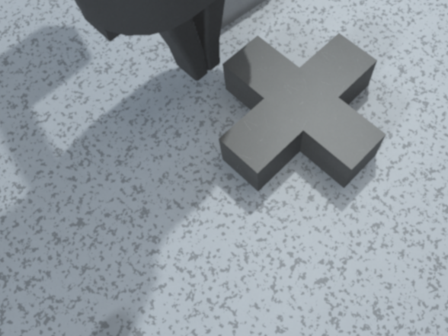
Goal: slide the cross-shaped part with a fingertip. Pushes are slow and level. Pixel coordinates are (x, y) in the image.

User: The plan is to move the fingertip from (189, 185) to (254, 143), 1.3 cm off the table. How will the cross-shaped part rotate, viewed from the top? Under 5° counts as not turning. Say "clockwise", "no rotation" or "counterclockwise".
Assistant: no rotation
